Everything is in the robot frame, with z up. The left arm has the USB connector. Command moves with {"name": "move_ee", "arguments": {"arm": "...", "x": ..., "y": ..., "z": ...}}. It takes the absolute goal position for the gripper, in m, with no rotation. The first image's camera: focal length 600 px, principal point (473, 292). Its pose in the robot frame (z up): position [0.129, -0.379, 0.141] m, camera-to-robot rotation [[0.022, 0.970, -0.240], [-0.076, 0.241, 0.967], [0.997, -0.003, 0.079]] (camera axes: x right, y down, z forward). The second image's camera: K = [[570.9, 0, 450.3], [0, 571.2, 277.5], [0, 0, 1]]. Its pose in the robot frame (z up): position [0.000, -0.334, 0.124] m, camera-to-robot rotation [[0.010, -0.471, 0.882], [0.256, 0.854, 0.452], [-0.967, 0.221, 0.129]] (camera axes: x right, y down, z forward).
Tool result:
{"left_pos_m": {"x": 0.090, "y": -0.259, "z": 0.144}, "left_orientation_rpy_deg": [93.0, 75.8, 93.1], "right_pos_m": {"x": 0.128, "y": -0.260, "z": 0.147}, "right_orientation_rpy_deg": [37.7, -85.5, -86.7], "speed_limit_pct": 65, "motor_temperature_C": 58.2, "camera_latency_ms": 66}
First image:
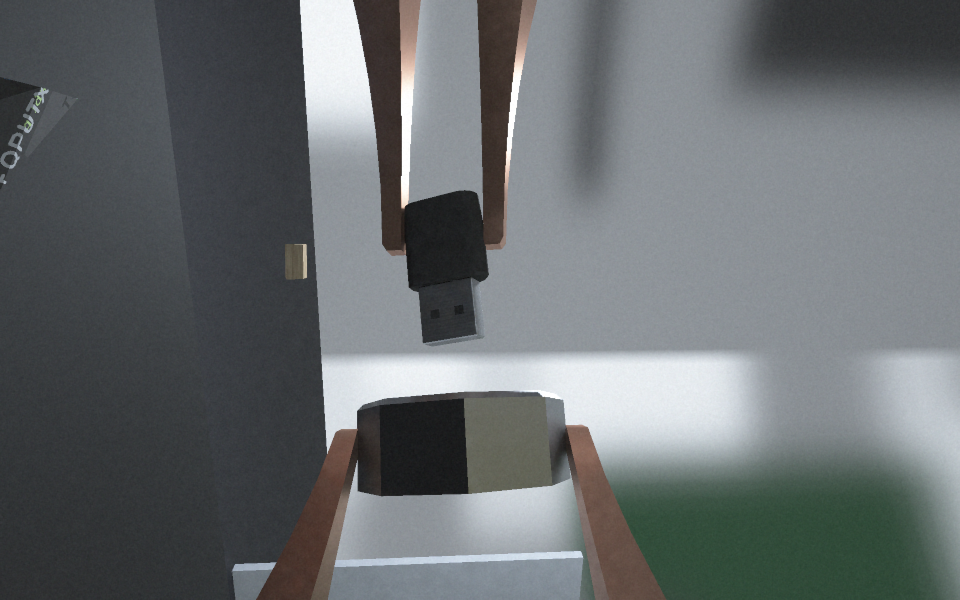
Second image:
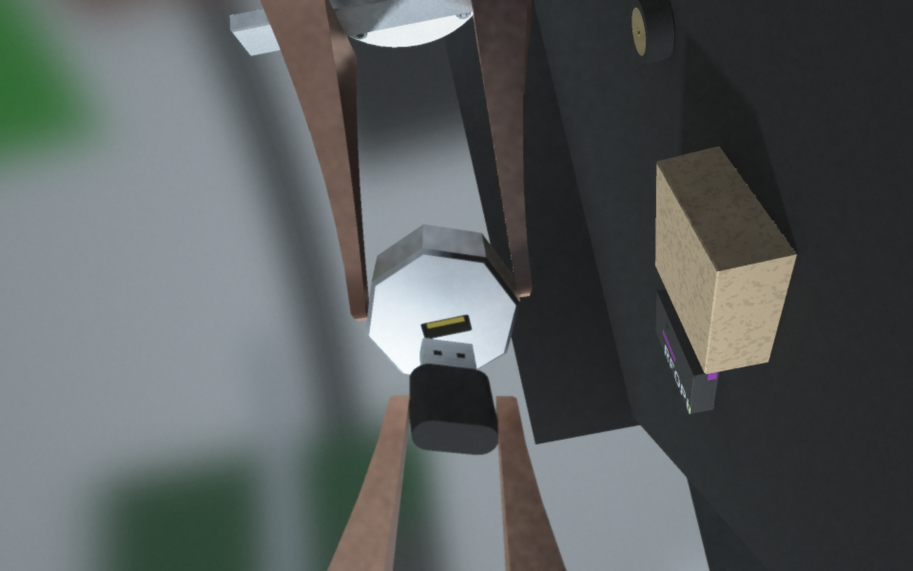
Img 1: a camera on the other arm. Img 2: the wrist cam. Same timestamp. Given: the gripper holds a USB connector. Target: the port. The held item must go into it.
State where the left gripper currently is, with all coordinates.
{"x": 0.090, "y": -0.259, "z": 0.144}
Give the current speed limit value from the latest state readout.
65%
